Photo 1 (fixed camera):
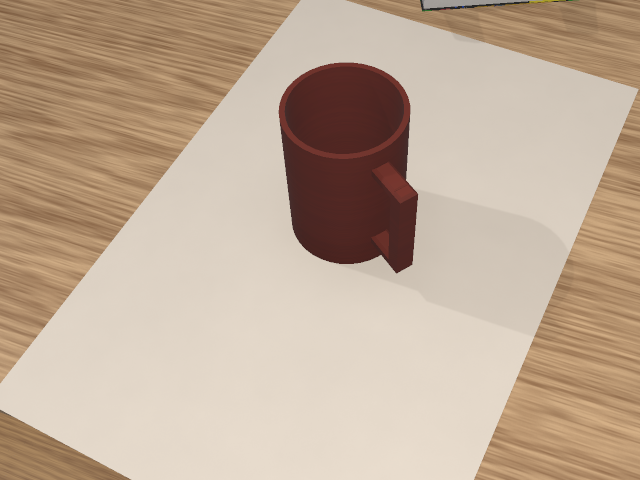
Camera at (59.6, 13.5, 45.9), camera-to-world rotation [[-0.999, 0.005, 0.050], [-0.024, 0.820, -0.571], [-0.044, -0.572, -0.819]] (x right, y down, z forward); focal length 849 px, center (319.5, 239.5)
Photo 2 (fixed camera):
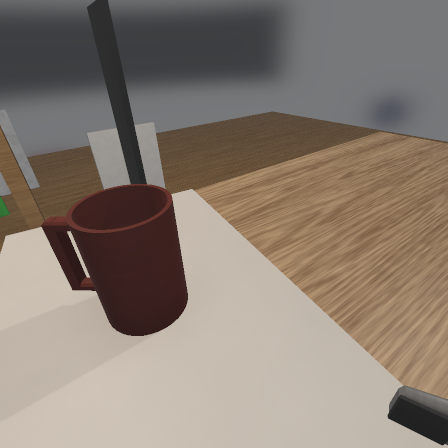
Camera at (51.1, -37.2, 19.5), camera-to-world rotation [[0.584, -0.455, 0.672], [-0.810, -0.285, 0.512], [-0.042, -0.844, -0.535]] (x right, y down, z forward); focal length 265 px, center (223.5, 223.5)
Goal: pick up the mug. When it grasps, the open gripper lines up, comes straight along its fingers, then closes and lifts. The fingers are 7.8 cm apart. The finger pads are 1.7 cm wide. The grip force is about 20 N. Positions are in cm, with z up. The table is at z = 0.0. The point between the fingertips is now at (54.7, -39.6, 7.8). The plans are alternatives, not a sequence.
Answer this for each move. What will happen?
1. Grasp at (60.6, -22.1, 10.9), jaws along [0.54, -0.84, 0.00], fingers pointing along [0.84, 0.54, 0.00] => A finger hits the mug on the way in.
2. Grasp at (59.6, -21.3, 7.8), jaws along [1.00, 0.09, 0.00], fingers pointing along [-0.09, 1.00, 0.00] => A finger hits the mug on the way in.
